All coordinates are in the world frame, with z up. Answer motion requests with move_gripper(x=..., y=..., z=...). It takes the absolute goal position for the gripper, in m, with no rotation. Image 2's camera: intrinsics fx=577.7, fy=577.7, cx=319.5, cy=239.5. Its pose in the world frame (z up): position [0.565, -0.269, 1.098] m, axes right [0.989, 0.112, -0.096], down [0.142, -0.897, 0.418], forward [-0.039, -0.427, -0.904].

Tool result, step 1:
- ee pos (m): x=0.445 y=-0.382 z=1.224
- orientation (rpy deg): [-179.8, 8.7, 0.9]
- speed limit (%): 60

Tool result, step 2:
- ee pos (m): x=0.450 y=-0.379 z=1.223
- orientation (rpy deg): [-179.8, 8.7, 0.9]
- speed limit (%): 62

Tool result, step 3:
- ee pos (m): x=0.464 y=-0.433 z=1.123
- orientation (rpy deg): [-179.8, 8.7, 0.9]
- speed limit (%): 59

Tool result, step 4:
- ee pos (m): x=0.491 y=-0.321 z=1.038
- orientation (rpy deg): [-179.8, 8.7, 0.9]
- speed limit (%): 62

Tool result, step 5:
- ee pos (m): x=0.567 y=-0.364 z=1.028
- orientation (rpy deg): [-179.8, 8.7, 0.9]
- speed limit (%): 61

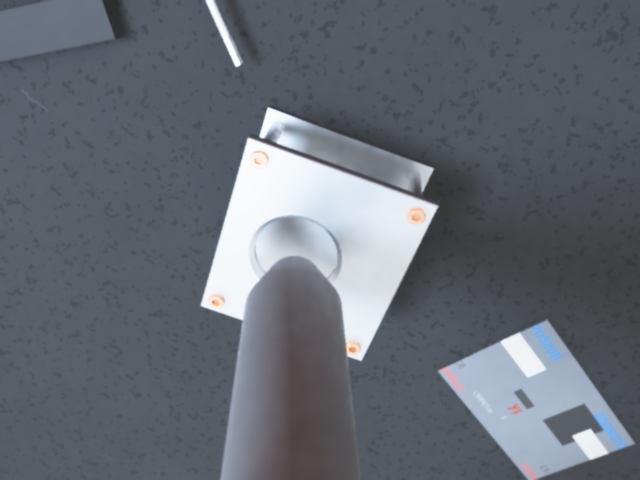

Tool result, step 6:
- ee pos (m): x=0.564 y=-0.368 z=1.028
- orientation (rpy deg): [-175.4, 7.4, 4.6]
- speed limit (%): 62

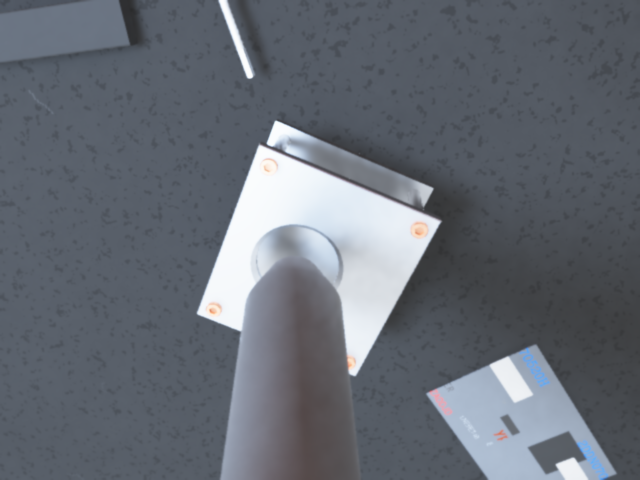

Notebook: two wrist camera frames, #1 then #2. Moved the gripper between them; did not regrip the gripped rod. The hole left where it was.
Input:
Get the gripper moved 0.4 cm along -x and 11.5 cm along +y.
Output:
move_gripper(x=0.560, y=-0.253, z=1.028)
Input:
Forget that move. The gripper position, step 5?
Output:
x=0.567 y=-0.364 z=1.028
